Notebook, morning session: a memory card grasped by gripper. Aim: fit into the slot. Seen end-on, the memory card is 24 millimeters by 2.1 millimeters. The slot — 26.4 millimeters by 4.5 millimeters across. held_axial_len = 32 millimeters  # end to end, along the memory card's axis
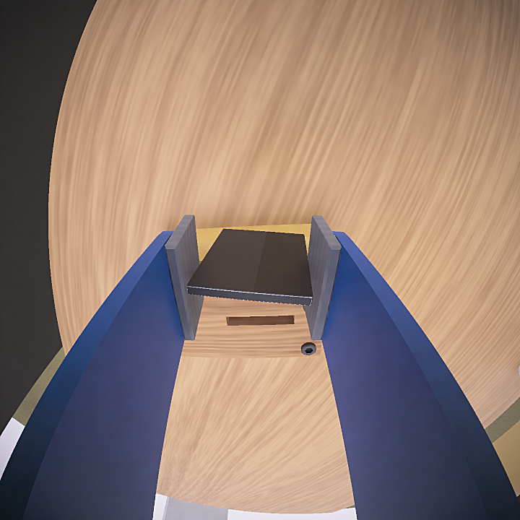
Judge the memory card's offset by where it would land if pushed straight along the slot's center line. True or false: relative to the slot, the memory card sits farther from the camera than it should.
False

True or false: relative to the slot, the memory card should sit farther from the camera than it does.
True

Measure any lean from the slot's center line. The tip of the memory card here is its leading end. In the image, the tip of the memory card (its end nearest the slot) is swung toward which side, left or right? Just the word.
right

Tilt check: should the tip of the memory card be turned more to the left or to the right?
left

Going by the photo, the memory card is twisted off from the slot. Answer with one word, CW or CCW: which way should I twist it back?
CCW

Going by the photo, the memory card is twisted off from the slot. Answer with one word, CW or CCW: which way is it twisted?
CW
